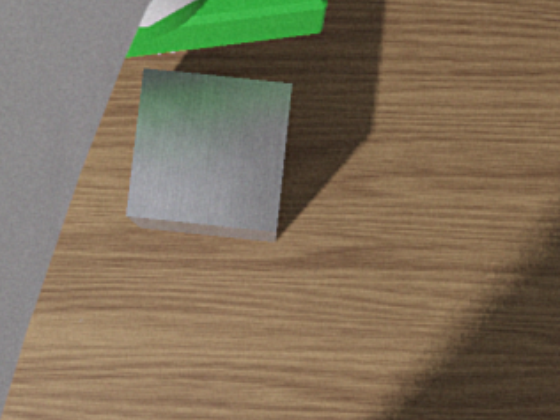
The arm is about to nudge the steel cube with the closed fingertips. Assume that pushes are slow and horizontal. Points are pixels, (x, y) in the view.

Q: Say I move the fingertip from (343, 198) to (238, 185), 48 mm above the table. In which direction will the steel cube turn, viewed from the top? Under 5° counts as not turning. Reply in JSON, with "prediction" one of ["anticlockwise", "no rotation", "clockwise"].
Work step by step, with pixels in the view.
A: In the view, it goes mostly left.
The center of mass is at (212, 159). Projected to the push's height, it's at (210, 153).
The push's line passes below the center of mass.
Pushing left, below the center of mass, turns it clockwise.
Answer: {"prediction": "clockwise"}
